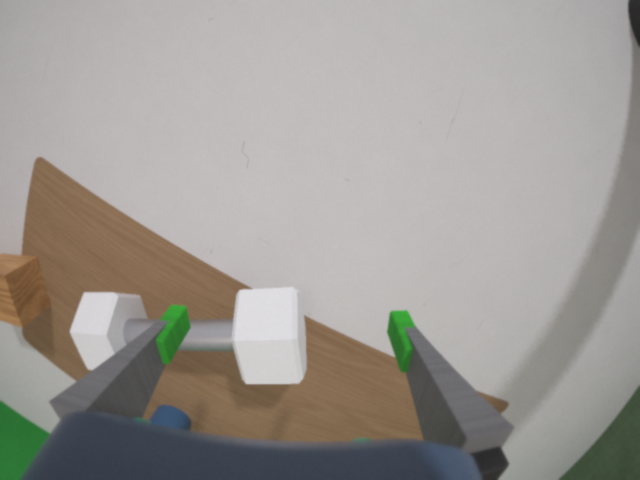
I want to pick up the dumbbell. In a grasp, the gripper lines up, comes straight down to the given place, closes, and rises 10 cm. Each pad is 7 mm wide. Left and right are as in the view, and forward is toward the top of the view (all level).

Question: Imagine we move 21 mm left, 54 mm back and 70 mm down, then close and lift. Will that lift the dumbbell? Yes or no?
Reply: No

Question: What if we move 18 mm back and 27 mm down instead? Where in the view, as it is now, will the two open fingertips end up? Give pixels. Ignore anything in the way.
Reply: (215, 318) and (372, 322)

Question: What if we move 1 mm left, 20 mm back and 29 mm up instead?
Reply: (171, 408) and (393, 418)

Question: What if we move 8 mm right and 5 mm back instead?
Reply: (210, 329) and (406, 332)

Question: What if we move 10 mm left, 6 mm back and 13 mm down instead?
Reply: (180, 311) and (355, 318)

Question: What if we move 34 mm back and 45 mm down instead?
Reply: (229, 325) and (364, 328)

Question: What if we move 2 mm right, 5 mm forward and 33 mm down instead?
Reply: (217, 270) and (379, 272)

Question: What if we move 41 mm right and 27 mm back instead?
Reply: (300, 375) and (470, 365)

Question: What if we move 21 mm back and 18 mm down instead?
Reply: (211, 334) and (374, 338)
